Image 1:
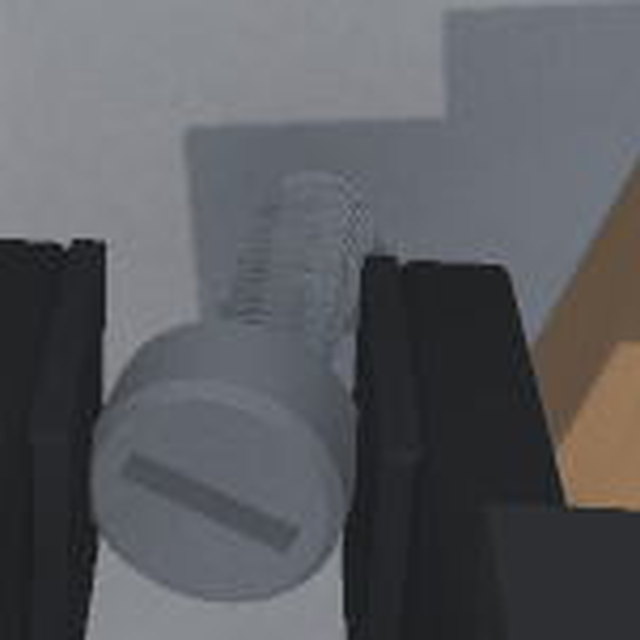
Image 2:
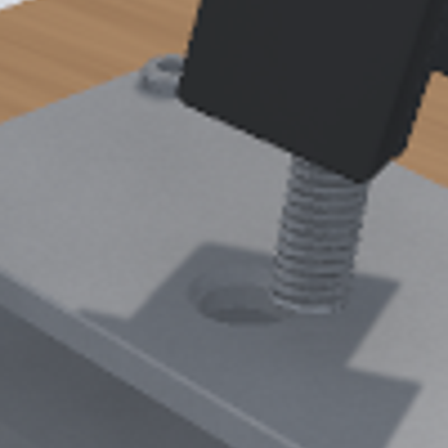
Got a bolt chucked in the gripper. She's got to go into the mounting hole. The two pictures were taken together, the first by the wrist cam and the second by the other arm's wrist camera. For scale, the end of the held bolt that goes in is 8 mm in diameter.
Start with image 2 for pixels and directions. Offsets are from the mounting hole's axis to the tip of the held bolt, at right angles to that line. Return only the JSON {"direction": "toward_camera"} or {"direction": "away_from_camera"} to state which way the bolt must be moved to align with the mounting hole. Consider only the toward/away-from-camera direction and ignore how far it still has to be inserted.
{"direction": "away_from_camera"}
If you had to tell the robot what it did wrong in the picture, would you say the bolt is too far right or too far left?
I'd say it's too far right.
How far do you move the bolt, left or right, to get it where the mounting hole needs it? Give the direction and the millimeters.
6.0 mm left
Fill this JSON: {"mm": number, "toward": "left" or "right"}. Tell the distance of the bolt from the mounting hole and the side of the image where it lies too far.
{"mm": 6.0, "toward": "right"}
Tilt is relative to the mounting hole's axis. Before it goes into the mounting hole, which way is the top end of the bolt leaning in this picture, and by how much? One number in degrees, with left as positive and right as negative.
-4.1°
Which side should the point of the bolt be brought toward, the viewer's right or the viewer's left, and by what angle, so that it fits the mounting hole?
The viewer's right, 4.1°
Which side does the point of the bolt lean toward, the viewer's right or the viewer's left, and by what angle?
The viewer's left, 4.1°
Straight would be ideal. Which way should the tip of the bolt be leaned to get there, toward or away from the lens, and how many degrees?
Away from the lens, 10.0°
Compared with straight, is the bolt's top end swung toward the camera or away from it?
The top end is swung away from the camera.
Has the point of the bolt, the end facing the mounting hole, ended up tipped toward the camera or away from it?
Toward the camera
